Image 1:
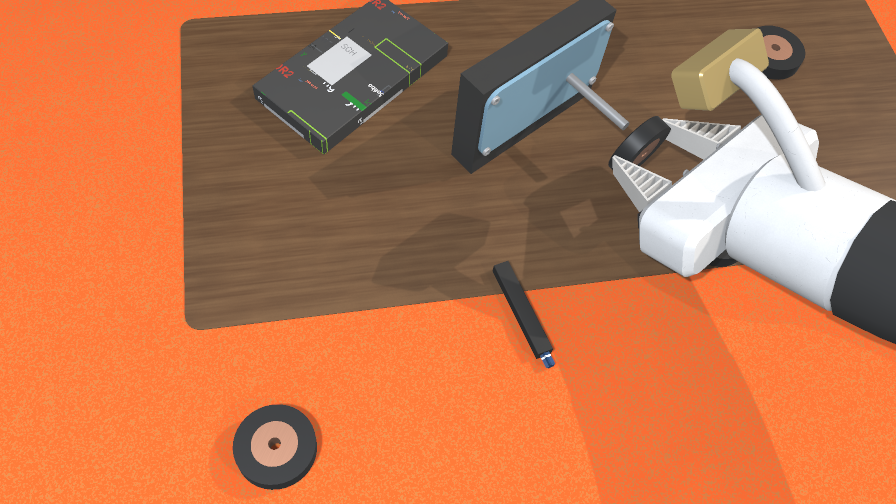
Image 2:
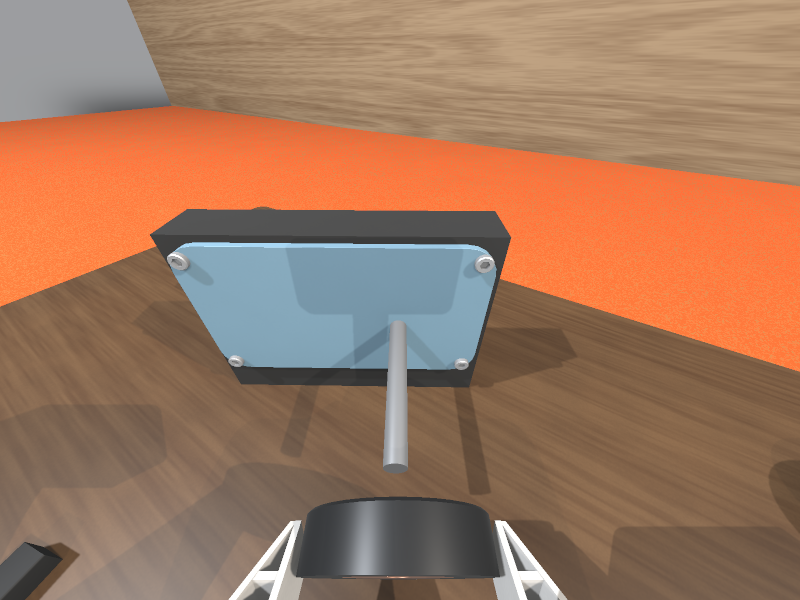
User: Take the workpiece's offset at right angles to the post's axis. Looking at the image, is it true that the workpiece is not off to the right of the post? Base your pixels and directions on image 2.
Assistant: No
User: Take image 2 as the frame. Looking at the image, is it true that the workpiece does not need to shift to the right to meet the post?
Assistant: Yes
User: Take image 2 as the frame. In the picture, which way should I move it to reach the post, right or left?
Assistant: left
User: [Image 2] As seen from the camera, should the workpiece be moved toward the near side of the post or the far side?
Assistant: near
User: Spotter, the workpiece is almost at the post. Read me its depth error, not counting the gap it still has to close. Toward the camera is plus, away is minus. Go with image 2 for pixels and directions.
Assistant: -8.4 mm
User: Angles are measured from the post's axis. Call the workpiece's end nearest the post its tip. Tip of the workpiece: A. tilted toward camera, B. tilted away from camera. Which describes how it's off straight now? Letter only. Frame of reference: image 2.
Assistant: A
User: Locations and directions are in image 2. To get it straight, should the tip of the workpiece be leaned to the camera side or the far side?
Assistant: Lean it 5° to the far side.
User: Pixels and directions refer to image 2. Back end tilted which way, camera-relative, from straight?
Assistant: Away from the camera.
